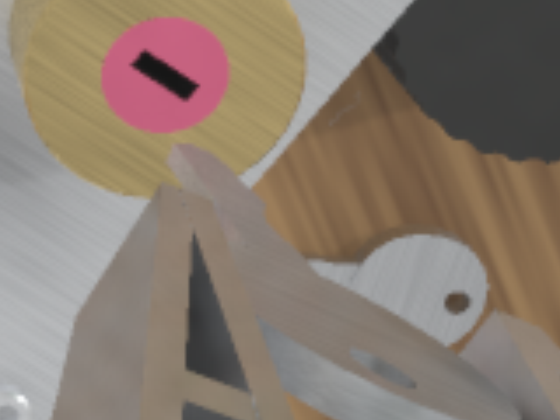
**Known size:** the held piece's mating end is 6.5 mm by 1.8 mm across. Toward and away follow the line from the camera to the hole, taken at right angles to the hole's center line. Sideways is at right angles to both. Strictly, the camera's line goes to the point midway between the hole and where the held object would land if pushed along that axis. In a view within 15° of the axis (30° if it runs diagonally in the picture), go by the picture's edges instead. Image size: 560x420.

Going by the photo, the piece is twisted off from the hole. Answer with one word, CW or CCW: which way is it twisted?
CCW

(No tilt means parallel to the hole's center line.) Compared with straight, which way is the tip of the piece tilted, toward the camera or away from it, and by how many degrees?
Away from the camera, 13°

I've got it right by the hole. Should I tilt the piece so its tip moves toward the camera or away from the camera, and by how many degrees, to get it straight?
Tip toward the camera, 13°

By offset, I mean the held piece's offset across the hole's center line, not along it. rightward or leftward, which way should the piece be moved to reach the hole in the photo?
rightward

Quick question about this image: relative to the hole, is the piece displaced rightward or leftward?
It's displaced leftward.

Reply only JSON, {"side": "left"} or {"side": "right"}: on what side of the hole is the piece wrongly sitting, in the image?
{"side": "left"}
